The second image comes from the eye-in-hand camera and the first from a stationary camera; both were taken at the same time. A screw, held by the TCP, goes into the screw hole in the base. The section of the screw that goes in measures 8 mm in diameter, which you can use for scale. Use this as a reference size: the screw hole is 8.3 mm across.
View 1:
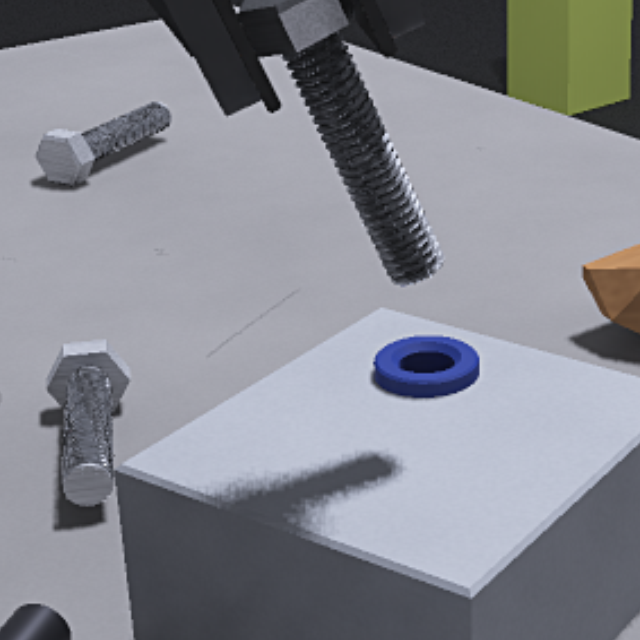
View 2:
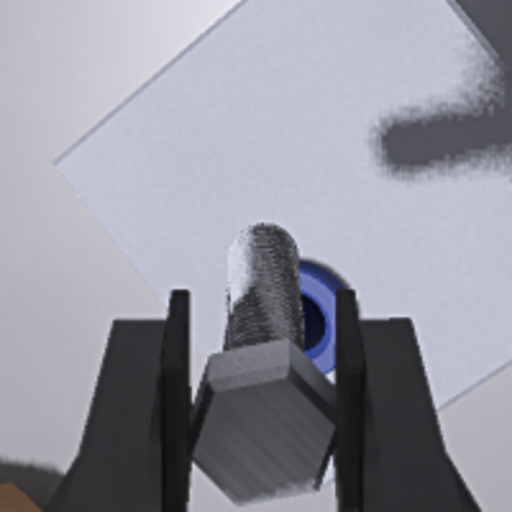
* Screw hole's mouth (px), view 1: x=426, y=357
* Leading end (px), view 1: x=418, y=269
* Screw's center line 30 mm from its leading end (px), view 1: x=323, y=69
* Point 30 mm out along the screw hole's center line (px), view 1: x=421, y=166
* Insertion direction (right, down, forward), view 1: [-0.02, 0.92, 0.40]
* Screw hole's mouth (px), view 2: x=292, y=324
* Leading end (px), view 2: x=264, y=255
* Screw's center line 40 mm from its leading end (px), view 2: x=263, y=434
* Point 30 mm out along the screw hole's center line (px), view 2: x=197, y=430
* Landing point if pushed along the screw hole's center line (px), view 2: x=330, y=191
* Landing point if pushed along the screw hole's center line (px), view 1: x=422, y=420
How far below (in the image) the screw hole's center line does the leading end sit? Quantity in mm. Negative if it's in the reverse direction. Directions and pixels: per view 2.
-19
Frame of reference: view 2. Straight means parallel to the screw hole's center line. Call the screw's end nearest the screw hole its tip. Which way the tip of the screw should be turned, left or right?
It should be turned to the right.
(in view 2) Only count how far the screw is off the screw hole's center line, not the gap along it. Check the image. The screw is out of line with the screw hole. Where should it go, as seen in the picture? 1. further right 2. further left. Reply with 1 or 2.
2
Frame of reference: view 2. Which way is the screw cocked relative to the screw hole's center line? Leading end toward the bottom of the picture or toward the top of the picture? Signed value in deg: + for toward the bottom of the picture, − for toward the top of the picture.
-1
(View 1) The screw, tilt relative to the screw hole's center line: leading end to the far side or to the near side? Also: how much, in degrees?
Far side, 4°
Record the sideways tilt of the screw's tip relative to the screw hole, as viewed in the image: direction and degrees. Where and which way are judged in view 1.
Right, 21°
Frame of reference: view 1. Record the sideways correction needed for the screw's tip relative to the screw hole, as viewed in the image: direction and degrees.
Left, 21°
